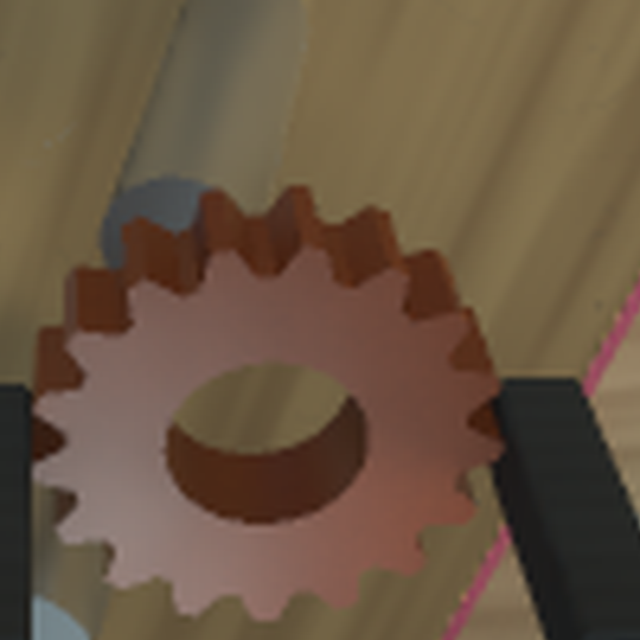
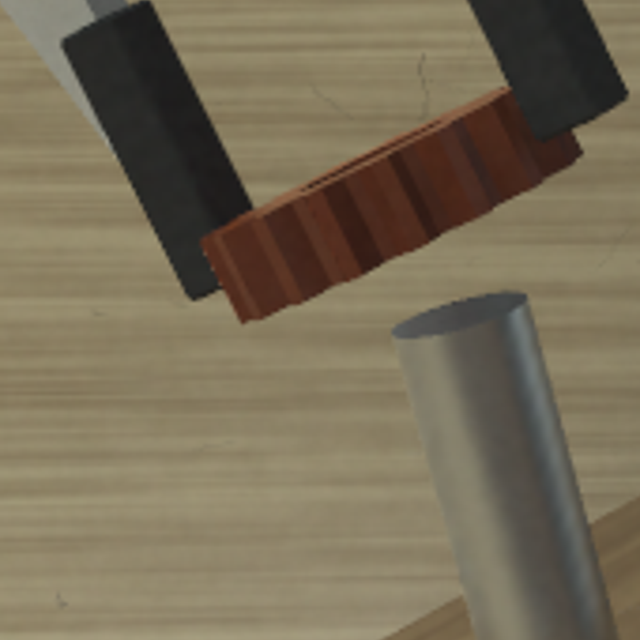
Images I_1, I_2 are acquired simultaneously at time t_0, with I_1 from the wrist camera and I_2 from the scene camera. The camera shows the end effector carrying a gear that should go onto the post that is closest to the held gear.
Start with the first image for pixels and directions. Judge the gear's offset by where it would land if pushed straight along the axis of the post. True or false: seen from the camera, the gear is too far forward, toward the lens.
False
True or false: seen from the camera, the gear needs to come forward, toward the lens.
True
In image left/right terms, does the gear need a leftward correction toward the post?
Yes
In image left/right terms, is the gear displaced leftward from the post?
No
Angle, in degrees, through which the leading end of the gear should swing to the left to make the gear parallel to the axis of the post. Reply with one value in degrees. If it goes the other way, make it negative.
-13
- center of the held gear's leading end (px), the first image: (255, 376)
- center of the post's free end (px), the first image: (178, 246)
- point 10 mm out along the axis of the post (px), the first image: (156, 320)
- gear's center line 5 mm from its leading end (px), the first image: (262, 418)
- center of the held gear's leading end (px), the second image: (412, 238)
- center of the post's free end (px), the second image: (459, 315)
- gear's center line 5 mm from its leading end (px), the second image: (386, 187)
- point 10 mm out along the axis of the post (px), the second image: (429, 204)
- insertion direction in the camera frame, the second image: [0.25, 0.93, 0.25]
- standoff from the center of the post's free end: 6 mm
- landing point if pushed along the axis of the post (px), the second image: (429, 300)
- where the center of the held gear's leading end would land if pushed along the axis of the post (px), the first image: (264, 333)
